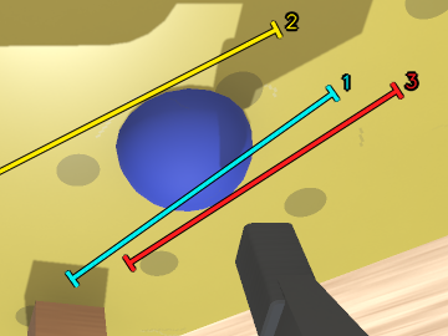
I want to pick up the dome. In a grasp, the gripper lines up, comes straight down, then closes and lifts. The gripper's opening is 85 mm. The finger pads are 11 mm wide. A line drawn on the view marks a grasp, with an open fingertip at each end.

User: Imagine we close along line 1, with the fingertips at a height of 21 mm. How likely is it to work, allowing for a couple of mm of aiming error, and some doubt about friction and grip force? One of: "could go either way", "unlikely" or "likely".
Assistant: unlikely
